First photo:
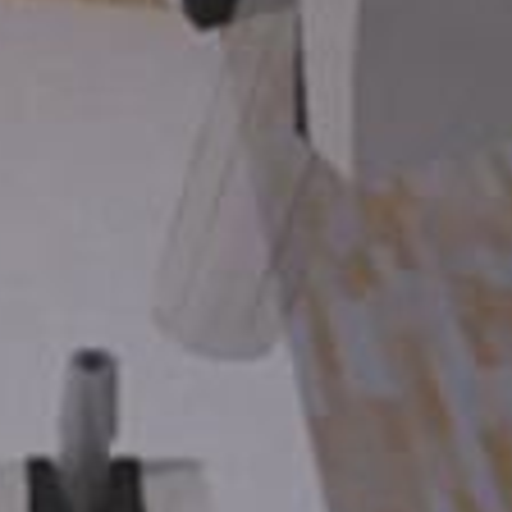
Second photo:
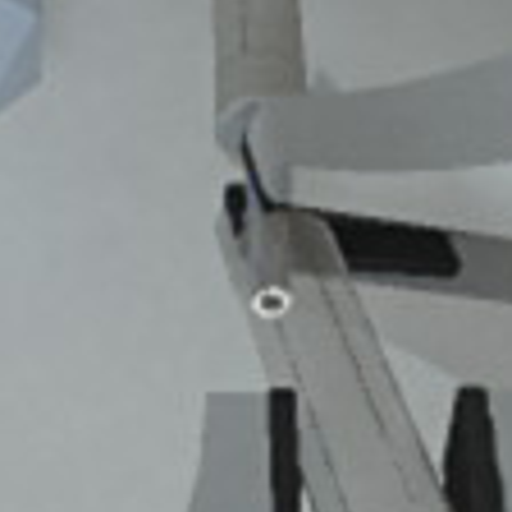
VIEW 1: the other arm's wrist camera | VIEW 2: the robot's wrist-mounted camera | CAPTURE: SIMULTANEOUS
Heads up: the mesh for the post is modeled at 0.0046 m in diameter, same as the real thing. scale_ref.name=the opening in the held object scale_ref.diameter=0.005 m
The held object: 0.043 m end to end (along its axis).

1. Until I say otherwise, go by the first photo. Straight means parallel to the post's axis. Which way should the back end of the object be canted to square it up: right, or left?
It should be canted left.

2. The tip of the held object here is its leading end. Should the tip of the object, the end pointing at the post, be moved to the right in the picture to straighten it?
Yes
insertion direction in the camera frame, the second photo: [0.00, -0.68, 0.74]
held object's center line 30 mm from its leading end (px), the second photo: x=372, y=488
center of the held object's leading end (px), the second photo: x=280, y=252
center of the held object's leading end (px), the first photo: x=216, y=312
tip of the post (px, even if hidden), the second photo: x=271, y=303
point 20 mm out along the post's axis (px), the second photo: x=279, y=457

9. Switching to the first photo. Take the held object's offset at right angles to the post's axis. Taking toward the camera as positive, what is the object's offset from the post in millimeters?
-3.6 mm

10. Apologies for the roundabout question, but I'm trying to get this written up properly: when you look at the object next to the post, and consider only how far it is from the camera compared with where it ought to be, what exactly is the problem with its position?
It's too far from the camera
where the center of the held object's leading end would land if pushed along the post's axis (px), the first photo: x=210, y=345
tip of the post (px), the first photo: x=93, y=361
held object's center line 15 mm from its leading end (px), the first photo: x=275, y=150

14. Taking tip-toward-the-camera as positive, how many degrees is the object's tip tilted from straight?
-9 degrees

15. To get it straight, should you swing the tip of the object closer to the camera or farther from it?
closer
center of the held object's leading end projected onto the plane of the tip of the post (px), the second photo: x=278, y=231
